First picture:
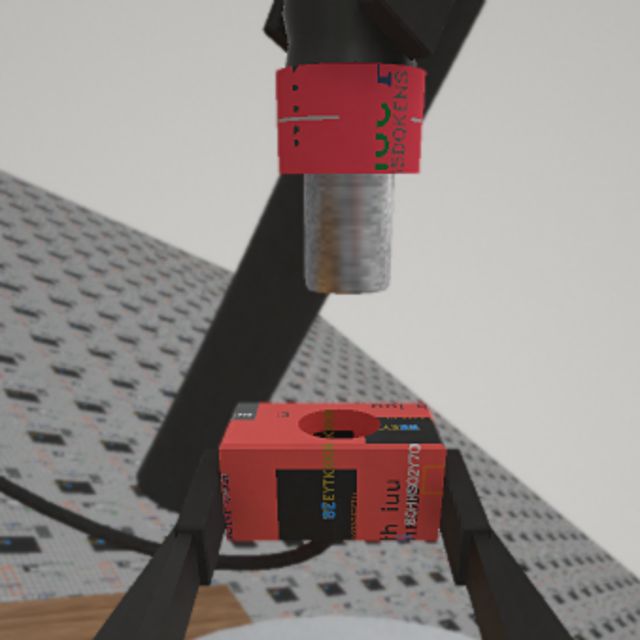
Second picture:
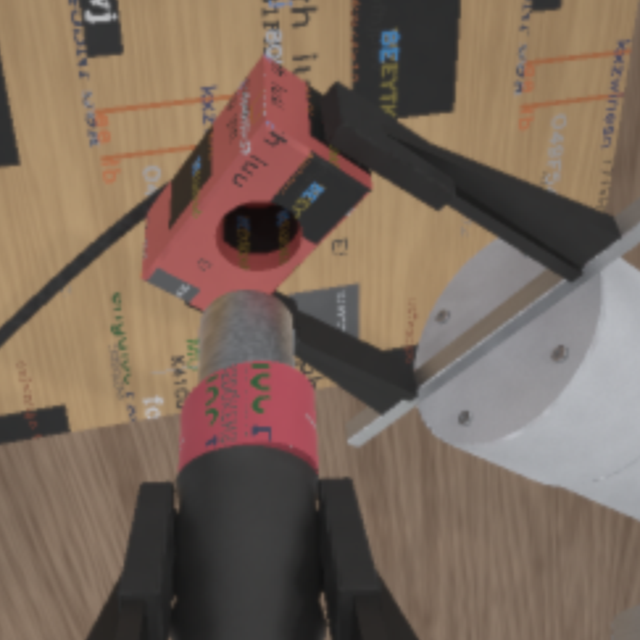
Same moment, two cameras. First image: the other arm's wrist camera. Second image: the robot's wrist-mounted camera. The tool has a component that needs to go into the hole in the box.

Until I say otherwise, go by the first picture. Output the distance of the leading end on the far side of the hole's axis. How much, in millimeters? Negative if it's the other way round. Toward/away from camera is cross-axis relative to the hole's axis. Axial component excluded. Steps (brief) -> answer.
The first picture: leading end at (347, 287), hole at (339, 423)
The second picture: leading end at (246, 322), hole at (258, 237)
Let g be the gap along the axis, d the offset away from the first picture's camera, and s the offset to the right in the first picture
s ≈ 1.7 mm
In the first picture it looks 31.9 mm out along the axis: 0.93 g + 0.36 d = 31.9
In the second picture it looks -3.0 mm across the axis (right is positive): -0.79 d + 0.62 s = -3.0
Solving: g = 32.3 mm, d = 5.1 mm
So: +5.1

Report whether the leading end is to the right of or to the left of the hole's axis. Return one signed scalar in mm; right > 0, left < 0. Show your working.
Leading end at (347, 287), hole at (339, 423)
Gap along the axis ≈ 32.2 mm
Pushed straight in, it lands at (346, 416)
Its miss has a component of 6.9 px right
Scale that way ≈ 3.93 px/mm
Offset = 6.9 / 3.93 = 1.8 mm
So: +1.8
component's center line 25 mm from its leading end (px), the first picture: (349, 168)
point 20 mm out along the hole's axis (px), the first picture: (339, 344)
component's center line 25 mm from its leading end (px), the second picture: (246, 414)
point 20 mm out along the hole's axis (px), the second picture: (259, 297)
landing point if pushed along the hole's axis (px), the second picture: (245, 222)
